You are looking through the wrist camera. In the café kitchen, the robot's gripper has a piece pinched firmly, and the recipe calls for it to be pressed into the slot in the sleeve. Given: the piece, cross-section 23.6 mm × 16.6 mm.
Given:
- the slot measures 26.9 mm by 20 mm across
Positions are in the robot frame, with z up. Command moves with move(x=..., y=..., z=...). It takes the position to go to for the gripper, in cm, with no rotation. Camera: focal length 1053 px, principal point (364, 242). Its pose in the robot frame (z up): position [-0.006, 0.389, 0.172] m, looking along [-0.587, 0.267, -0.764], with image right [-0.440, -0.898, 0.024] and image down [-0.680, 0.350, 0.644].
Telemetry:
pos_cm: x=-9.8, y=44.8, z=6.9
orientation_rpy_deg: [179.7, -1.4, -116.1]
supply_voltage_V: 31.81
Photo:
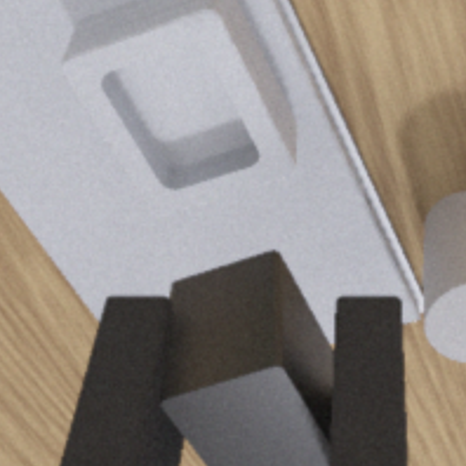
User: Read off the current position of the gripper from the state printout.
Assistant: x=-9.8, y=44.8, z=6.9
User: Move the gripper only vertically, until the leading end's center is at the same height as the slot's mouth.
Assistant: move(x=-9.8, y=44.8, z=2.2)
